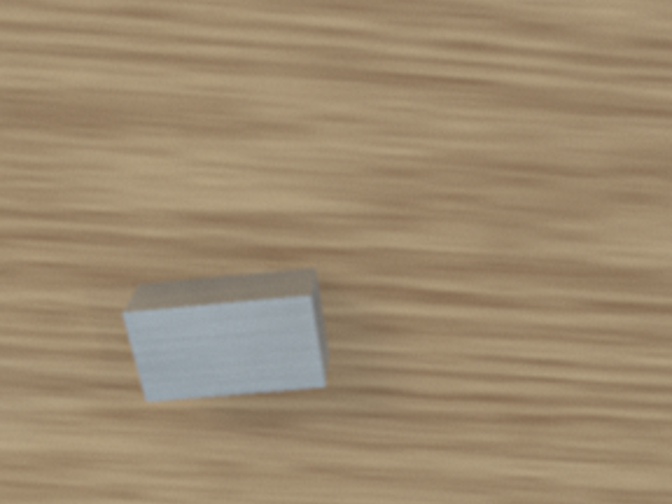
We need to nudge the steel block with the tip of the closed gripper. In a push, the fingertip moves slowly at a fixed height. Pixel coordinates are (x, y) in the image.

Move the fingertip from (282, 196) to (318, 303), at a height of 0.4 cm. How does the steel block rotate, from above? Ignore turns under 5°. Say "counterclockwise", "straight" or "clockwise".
clockwise
